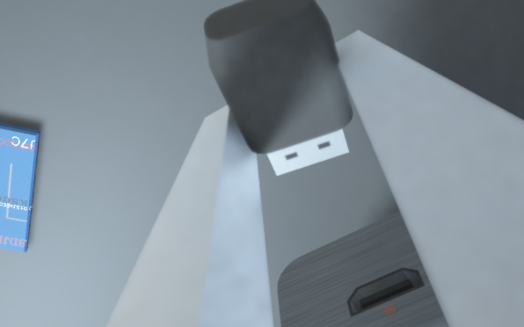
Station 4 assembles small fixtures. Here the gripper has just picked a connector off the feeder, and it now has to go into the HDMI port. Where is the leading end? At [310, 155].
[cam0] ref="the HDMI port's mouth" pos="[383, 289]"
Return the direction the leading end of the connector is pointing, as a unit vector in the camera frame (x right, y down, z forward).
[0.31, 0.68, 0.66]
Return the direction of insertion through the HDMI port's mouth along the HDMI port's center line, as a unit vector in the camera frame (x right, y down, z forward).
[0.51, 0.77, 0.39]
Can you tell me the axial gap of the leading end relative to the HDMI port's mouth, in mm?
32.2
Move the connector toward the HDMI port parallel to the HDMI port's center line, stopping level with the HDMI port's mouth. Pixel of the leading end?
[380, 266]
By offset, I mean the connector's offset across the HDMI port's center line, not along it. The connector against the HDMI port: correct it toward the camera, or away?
toward the camera
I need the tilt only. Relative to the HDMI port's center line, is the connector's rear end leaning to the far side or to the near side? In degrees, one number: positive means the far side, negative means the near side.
-19
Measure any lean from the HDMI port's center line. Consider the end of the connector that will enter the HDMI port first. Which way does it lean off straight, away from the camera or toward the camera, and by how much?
Away from the camera, 19°
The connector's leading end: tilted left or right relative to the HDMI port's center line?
Left
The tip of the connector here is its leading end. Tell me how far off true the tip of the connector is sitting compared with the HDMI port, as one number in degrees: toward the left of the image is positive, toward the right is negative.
8°
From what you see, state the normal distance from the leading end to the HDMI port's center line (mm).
6.0
